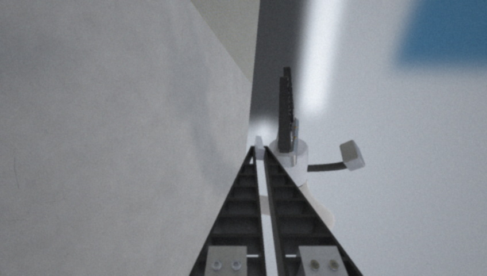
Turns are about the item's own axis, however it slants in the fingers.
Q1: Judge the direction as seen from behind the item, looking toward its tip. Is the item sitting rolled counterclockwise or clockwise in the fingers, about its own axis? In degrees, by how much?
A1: 7° clockwise
